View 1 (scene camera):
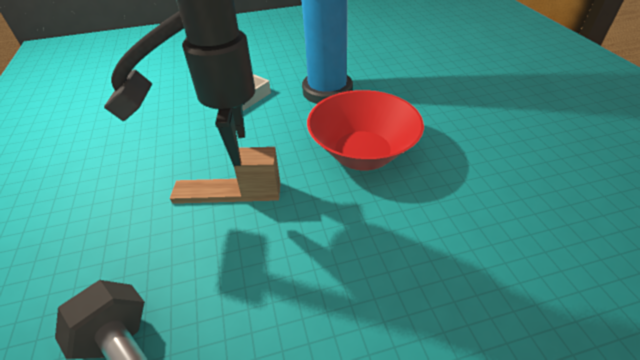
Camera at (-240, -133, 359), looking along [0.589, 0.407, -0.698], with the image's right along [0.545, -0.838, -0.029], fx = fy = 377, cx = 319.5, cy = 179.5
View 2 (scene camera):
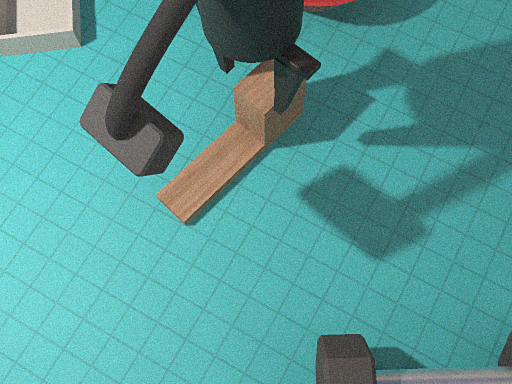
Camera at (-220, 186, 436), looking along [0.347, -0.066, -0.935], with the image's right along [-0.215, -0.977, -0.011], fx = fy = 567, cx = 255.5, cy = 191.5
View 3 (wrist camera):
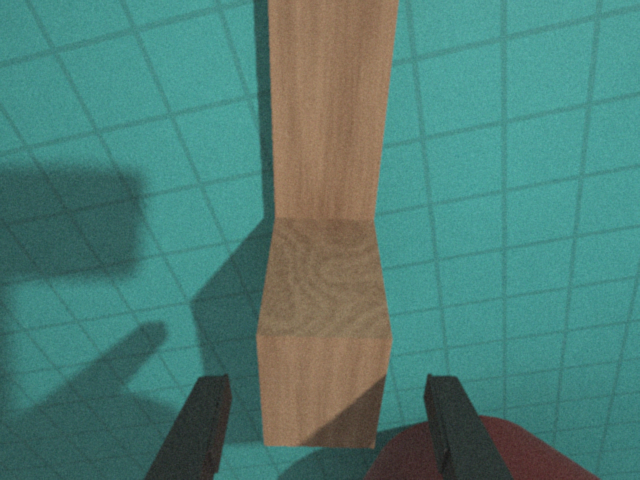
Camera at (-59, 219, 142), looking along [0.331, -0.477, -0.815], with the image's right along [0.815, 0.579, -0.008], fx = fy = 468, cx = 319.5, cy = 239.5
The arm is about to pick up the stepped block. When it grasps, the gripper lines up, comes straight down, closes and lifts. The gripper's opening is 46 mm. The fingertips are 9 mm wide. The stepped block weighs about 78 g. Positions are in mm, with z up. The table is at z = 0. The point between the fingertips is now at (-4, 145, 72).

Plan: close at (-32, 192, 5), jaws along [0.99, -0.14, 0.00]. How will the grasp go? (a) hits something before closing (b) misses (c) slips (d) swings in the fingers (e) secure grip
a
